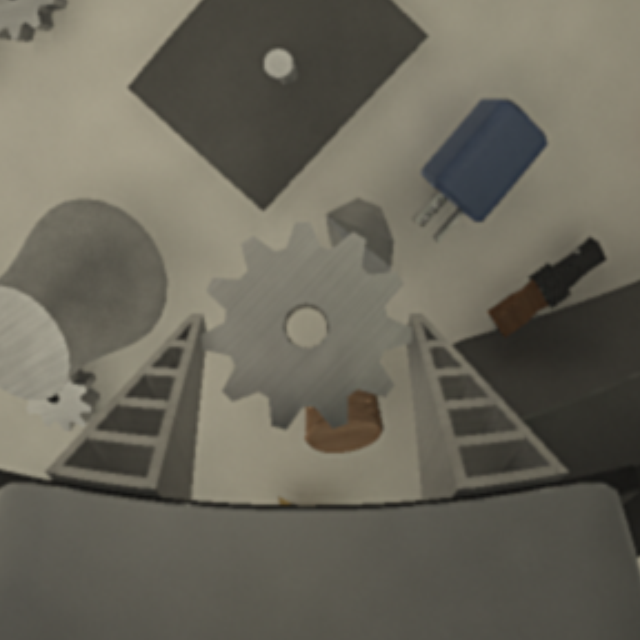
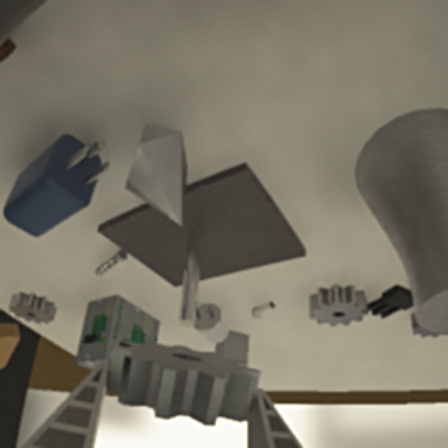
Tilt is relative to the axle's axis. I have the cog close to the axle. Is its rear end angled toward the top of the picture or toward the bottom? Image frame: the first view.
Top
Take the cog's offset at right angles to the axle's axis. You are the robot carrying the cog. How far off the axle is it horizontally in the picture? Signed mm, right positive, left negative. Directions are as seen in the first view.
+9.3 mm
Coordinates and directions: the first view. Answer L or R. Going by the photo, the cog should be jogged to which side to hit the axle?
L
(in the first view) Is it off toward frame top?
No
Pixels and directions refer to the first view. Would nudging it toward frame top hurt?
No
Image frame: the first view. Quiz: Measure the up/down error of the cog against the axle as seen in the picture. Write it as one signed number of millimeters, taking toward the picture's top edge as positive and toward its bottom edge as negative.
-69.2 mm
